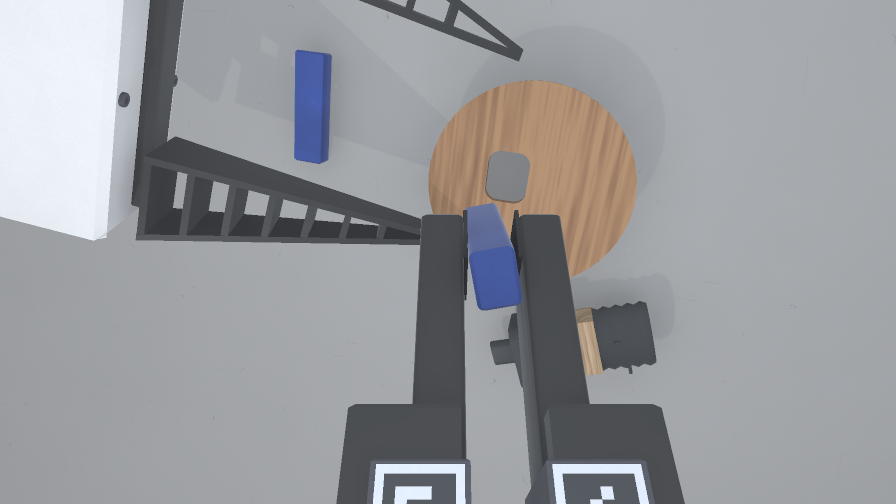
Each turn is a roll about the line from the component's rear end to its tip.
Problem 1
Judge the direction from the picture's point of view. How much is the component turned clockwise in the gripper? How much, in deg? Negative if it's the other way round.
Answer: -10
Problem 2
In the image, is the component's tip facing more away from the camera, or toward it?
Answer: Away
